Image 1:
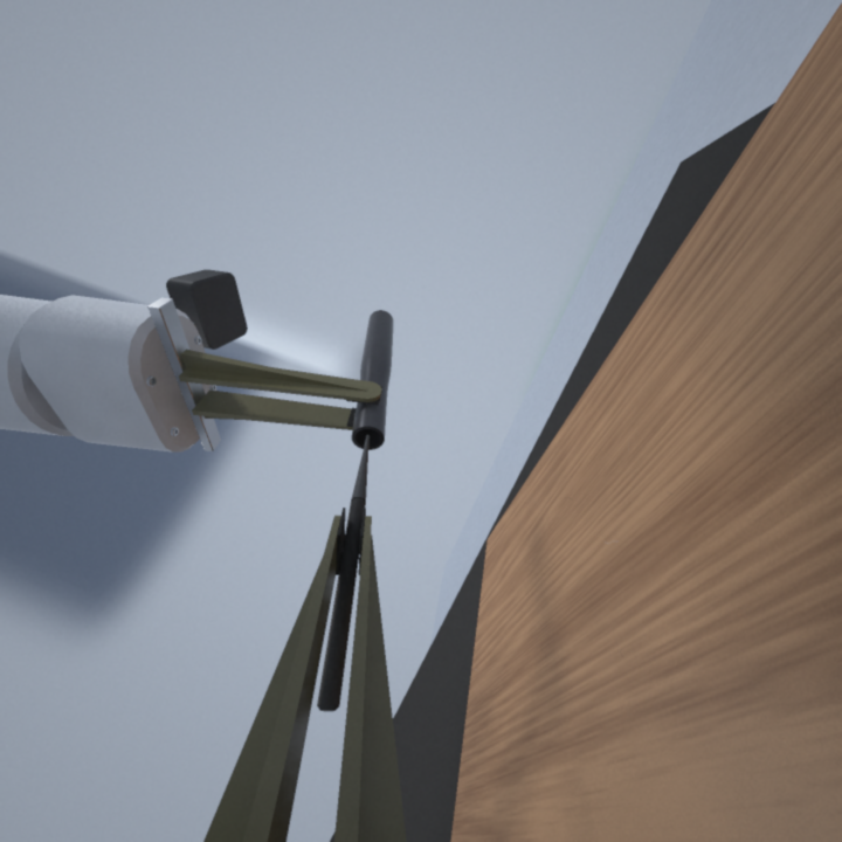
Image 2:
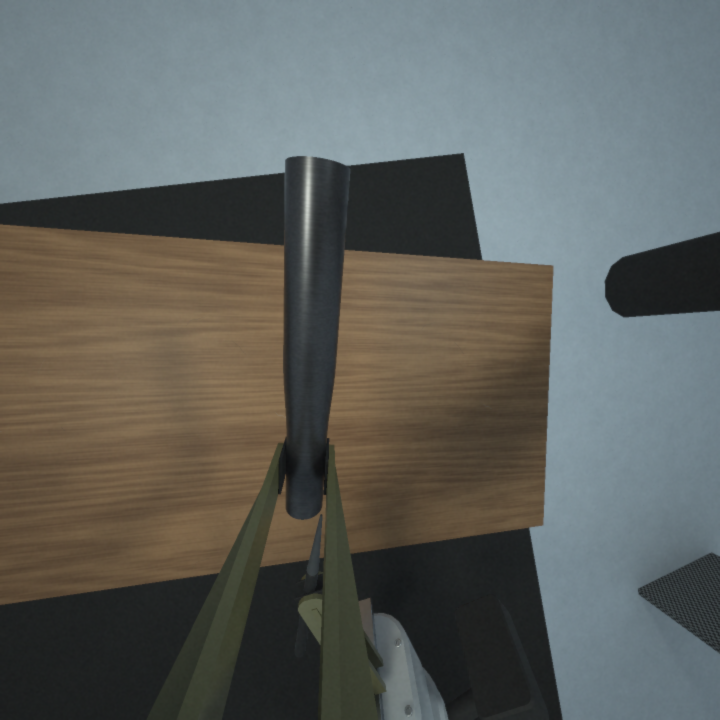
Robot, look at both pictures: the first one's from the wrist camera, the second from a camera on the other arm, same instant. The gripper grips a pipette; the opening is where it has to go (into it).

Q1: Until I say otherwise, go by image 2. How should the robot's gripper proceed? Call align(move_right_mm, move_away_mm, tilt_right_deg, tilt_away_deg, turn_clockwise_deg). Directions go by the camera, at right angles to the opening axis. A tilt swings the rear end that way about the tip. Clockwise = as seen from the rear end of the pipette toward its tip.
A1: align(-8.6, -0.1, 4, 1, 0)
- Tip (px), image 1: (368, 436)
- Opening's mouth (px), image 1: (368, 438)
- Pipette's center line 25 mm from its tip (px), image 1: (362, 477)
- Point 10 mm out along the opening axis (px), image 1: (366, 452)
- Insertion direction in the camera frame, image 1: [-0.04, -0.65, 0.76]
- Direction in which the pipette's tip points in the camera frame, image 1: [0.00, -0.70, 0.71]
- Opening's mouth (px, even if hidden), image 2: (304, 504)
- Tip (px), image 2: (321, 515)
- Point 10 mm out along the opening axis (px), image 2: (303, 519)
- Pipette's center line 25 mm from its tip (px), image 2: (315, 552)
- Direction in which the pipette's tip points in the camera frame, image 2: [0.16, -0.94, -0.30]
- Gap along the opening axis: 7 mm
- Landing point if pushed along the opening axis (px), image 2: (322, 504)
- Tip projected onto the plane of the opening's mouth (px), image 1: (369, 426)
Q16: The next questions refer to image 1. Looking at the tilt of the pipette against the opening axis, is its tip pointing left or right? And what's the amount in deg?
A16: 1° right
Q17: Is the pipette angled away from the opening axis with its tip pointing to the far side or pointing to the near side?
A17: Near side
